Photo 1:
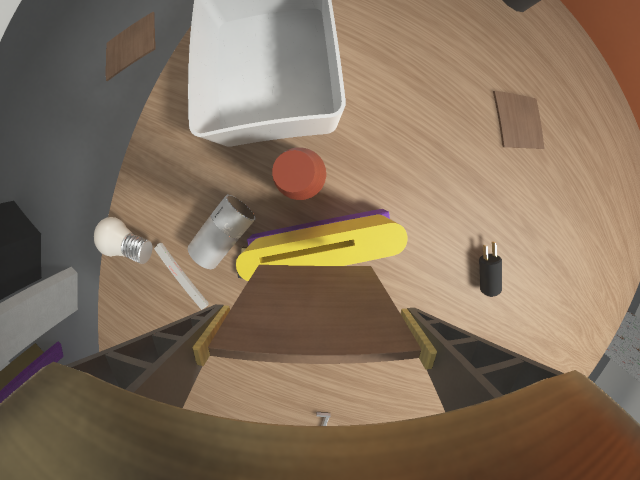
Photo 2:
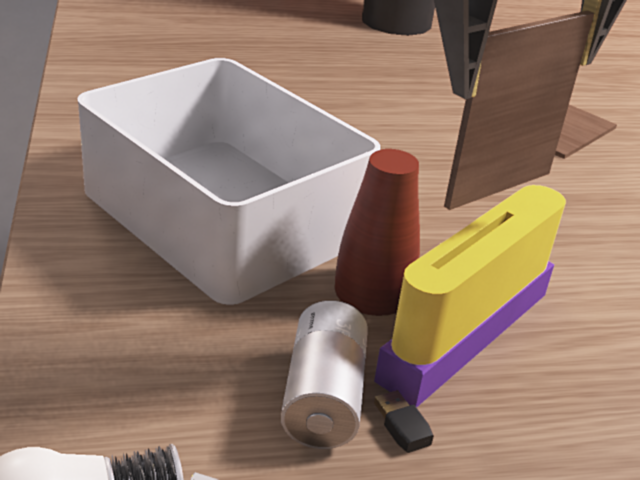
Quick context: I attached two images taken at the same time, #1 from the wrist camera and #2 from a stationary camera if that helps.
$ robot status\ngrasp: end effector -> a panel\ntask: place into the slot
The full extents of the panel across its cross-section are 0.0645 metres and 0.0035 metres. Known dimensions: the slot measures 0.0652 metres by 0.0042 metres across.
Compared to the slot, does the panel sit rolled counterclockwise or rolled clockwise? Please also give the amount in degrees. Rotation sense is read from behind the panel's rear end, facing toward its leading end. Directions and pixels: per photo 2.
12 deg clockwise

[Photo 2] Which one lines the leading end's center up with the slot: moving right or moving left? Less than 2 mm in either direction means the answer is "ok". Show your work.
Leading end at (498, 189), slot at (474, 238)
Gap along the axis ≈ 25.8 mm
Pushed straight in, it lands at (487, 237)
Its miss has a component of 12.0 px right
Scale that way ≈ 2.2 px/mm
Offset = 12.0 / 2.2 = 5.5 mm
Answer: left
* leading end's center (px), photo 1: (315, 268)
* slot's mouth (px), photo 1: (306, 251)
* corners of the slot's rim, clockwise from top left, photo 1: (258, 257), (353, 239), (354, 245), (260, 263)
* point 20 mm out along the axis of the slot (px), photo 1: (304, 261)
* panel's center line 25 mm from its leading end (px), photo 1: (315, 286)
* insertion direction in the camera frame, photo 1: [-0.02, -0.24, 0.97]
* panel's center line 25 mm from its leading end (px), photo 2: (510, 140)
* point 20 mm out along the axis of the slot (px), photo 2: (483, 201)
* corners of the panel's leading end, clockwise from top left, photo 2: (443, 206), (543, 170), (549, 174), (449, 210)
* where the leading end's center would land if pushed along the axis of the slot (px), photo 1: (315, 255)
